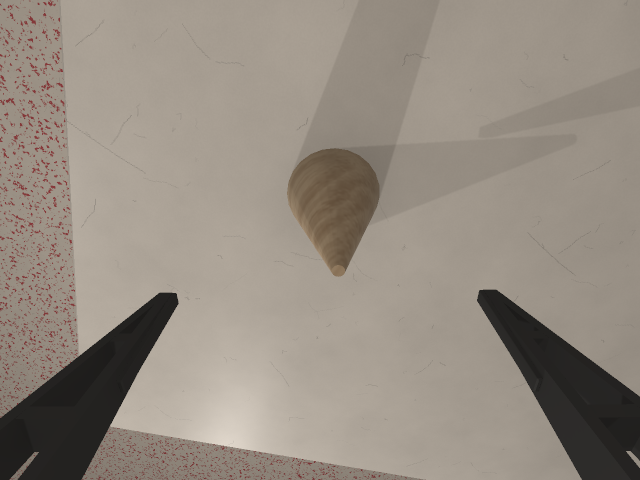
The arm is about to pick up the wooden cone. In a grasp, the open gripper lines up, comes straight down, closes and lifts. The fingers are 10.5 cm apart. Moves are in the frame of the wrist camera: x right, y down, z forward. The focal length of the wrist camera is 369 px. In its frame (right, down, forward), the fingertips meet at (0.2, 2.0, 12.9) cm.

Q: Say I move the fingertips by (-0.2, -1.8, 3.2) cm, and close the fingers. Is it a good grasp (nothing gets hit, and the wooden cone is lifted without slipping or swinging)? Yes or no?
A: Yes
